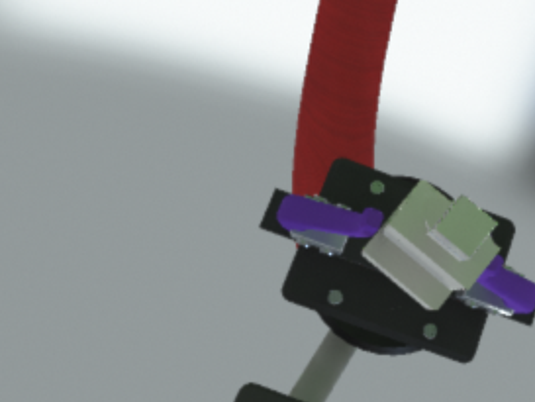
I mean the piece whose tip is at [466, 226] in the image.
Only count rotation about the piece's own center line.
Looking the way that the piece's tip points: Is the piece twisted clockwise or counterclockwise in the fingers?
Counterclockwise
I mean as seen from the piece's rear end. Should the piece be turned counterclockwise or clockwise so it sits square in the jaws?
Clockwise
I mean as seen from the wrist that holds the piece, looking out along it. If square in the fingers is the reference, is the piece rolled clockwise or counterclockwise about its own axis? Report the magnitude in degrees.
Counterclockwise, 19°
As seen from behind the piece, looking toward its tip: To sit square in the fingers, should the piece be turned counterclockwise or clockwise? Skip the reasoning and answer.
Clockwise
